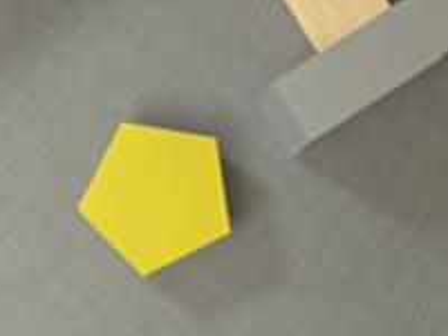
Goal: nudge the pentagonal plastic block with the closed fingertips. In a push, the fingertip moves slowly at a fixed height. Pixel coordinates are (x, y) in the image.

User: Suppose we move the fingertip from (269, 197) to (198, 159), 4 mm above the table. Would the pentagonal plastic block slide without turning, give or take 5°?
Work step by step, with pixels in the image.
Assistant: In the image, it goes mostly left.
The center of mass is at (157, 198).
The push's line passes above the center of mass.
Pushing left, above the center of mass, turns it counterclockwise.
Answer: No
